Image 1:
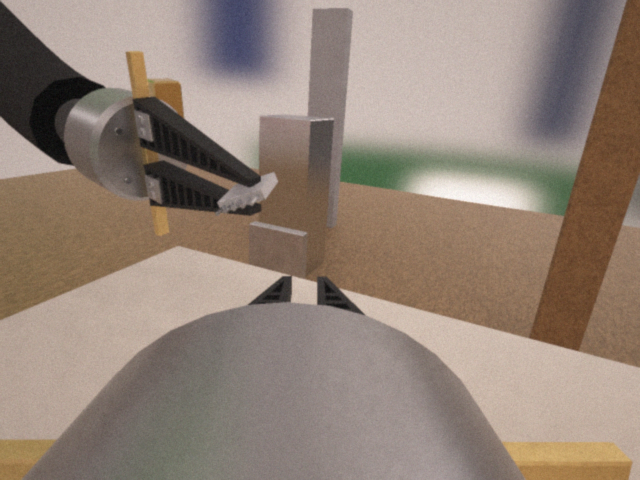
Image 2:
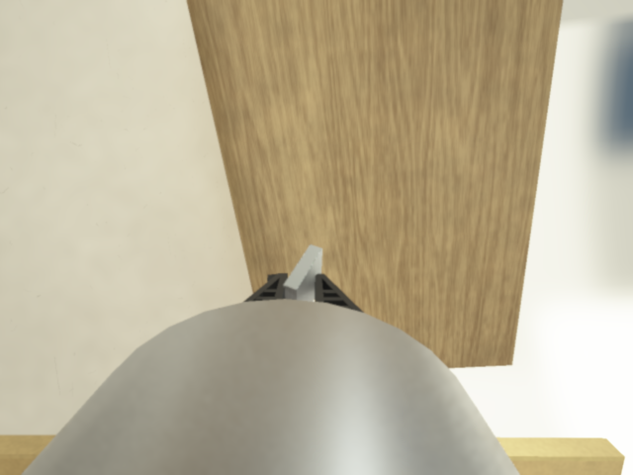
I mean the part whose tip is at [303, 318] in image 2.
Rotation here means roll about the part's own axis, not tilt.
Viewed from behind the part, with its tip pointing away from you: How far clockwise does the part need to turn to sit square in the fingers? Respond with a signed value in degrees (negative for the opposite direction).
-24

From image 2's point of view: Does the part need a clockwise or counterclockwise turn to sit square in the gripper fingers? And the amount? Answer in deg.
24° counterclockwise

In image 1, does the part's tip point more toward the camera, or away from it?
toward

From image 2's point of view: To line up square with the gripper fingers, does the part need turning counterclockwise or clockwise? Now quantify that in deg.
24° counterclockwise

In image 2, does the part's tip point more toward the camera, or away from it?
away
